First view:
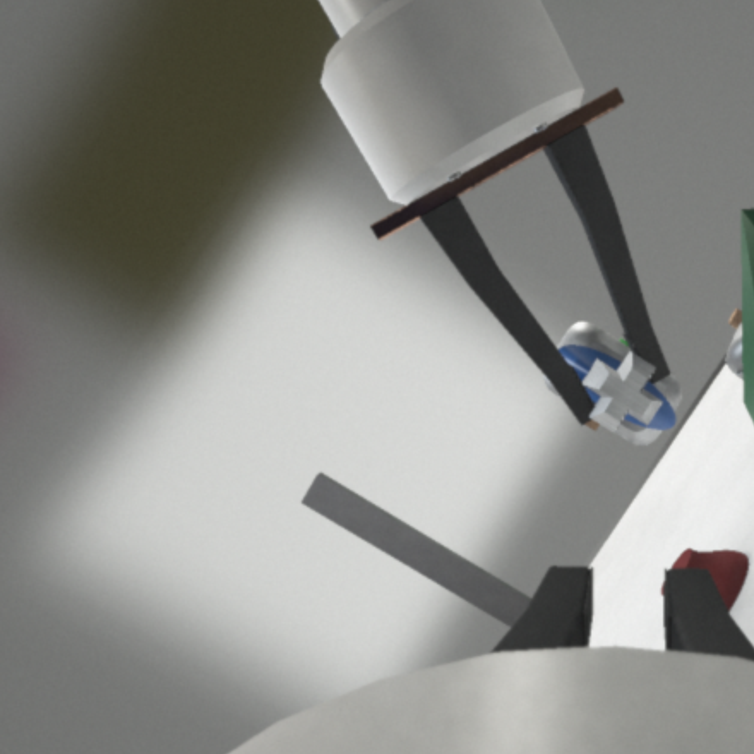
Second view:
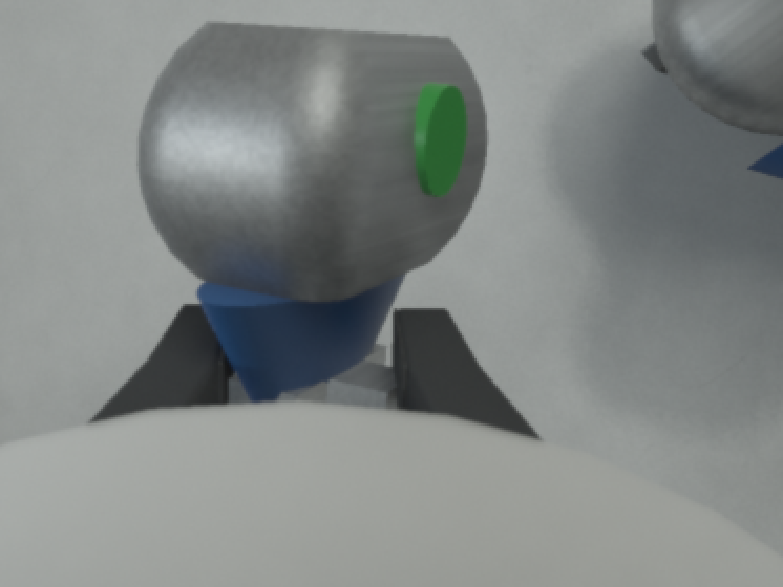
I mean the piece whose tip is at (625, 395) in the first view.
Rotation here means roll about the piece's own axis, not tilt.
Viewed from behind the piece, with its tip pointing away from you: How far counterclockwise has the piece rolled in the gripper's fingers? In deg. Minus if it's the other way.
-28
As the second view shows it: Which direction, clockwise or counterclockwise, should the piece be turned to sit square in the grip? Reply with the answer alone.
counterclockwise
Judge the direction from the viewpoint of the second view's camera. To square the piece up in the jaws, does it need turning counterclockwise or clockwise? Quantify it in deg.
28 degrees counterclockwise
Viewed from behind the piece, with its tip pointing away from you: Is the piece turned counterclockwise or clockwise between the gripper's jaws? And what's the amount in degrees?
28 degrees clockwise
